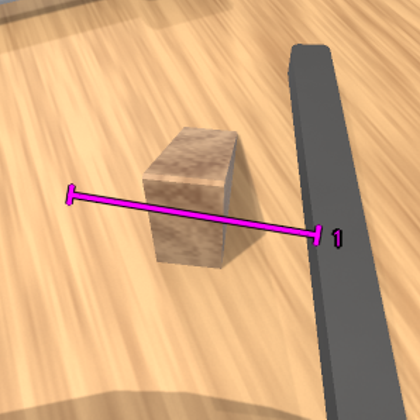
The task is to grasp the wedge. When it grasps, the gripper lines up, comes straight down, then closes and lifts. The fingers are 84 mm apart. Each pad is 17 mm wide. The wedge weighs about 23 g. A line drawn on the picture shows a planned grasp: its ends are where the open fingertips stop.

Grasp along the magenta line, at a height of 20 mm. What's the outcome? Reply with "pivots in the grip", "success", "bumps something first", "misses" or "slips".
success
